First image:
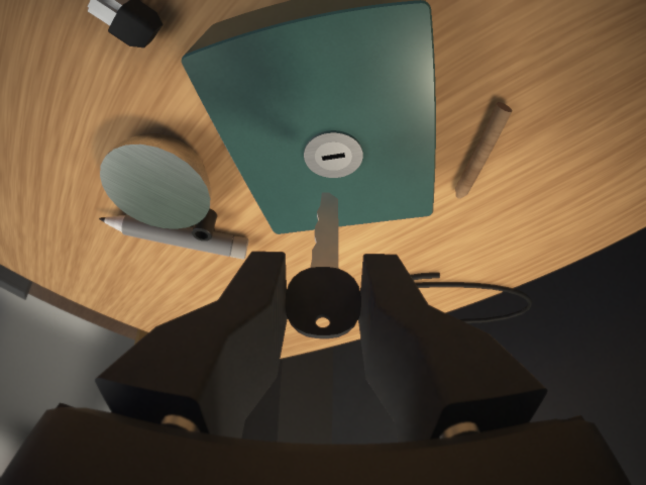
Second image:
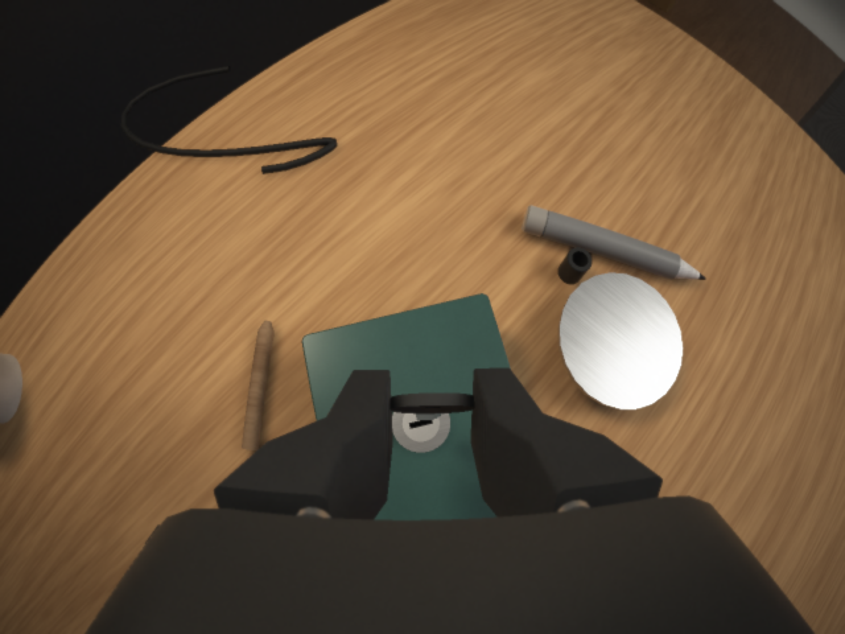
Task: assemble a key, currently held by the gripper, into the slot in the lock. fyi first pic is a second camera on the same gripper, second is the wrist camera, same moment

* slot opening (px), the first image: (333, 156)
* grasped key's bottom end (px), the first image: (325, 194)
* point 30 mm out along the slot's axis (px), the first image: (333, 214)
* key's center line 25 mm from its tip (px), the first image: (324, 253)
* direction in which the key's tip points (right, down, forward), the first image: [0.03, -0.82, 0.58]
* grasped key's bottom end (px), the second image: (429, 417)
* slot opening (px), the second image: (420, 423)
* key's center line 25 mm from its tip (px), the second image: (430, 410)
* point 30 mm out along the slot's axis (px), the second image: (421, 417)
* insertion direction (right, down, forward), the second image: [0.01, 0.32, 0.95]
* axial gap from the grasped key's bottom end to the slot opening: 20 mm
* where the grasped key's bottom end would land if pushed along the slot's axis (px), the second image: (428, 421)
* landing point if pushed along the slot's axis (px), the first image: (326, 157)

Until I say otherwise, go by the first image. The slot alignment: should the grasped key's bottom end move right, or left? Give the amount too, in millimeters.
3 mm right

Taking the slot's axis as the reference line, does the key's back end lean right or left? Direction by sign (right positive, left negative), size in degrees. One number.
0

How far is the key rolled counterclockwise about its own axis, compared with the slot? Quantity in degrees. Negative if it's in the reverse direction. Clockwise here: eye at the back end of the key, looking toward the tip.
-13
